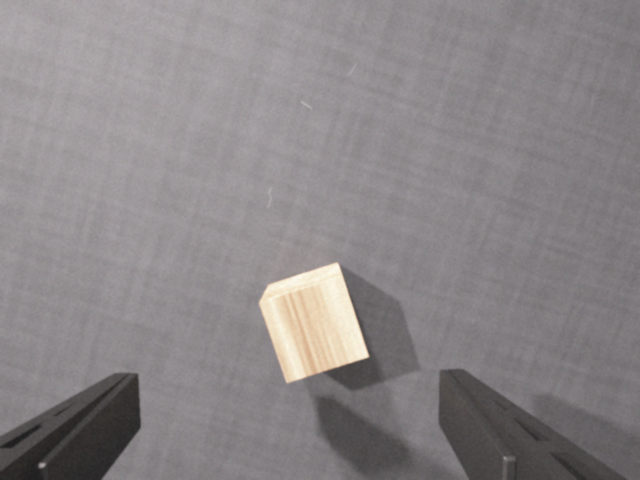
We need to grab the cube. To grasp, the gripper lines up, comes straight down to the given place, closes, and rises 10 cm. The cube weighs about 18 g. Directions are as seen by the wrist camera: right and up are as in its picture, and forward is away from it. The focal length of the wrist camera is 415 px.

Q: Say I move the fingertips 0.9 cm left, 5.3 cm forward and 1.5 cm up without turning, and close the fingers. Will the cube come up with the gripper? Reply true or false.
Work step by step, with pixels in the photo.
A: Open fingertips: (174, 311) and (377, 309)
Their height above the table: 1.2 cm
Way in: clear.
The fingers overlap it by 1.9 cm from their tips.
Width at the pads: 3.3 cm
Once gripped, the pads press on it about 5° from head-on.
Weight: about 18 g
Center of mass: (314, 317), 0.2 cm horizontally from the middle of where it's gripped
The pads can hold that.
Answer: true

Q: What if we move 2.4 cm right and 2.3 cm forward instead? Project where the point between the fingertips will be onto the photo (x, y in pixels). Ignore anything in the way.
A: (367, 372)

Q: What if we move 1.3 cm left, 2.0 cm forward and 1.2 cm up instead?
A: (254, 338)
